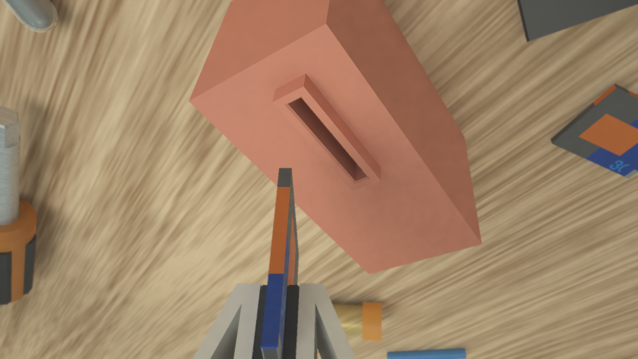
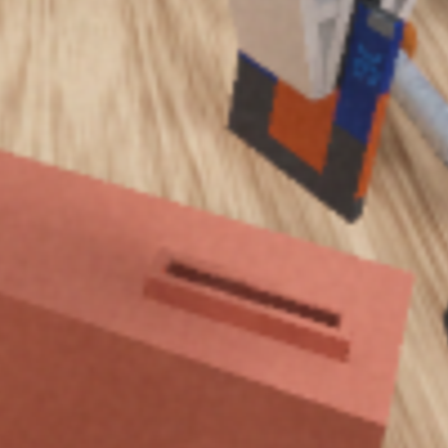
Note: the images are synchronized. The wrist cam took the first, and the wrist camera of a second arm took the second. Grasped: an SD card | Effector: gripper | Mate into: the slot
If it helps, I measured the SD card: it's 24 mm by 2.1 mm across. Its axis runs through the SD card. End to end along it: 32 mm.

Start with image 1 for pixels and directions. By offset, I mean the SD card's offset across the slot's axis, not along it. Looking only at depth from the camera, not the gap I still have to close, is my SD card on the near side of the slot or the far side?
It's on the far side.

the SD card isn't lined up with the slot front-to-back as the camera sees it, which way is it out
back, away from the camera

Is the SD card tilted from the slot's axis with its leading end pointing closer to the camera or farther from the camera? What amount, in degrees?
4° farther

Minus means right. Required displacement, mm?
-6 mm

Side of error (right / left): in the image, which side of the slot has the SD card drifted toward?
Left

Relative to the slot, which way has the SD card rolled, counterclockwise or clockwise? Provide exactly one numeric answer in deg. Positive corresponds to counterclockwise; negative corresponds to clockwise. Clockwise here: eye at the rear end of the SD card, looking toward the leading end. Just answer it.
-33
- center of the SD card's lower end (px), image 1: [289, 214]
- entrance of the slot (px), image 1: [330, 144]
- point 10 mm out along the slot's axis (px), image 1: [326, 180]
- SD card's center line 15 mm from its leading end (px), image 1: [284, 284]
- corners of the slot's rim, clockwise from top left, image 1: [287, 105], [300, 98], [367, 178], [355, 182]
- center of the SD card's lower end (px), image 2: [290, 172]
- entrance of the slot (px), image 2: [250, 291]
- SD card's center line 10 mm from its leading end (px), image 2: [300, 116]
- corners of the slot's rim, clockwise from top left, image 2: [170, 258], [341, 313], [337, 326], [164, 271]
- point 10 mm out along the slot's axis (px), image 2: [261, 235]
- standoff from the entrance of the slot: 17 mm
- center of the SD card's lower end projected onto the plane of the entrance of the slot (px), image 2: [272, 269]
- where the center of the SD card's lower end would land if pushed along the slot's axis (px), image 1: [300, 149]

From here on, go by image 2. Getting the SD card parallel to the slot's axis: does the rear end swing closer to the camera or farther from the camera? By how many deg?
6° farther

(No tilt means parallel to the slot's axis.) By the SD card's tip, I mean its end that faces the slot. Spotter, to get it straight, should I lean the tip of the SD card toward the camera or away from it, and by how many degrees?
Toward the camera, 6°
